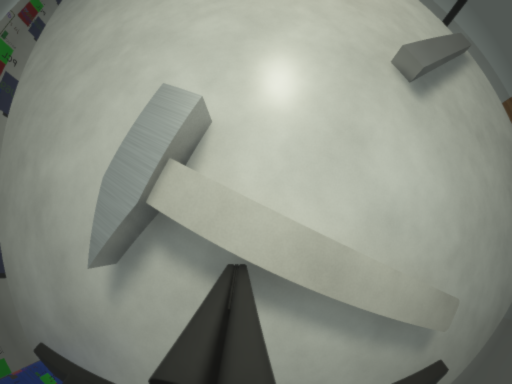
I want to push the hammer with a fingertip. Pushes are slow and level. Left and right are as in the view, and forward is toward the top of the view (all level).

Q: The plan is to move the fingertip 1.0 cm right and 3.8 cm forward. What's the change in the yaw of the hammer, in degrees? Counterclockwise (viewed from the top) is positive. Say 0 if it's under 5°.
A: 25
